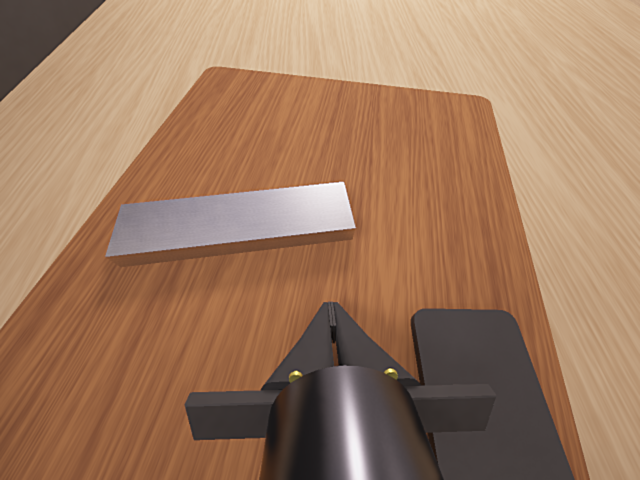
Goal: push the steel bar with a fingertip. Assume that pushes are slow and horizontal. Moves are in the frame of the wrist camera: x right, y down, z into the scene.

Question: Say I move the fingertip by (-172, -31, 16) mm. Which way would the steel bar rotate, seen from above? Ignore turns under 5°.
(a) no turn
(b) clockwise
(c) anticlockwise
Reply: a

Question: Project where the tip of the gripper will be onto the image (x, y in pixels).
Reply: (82, 258)
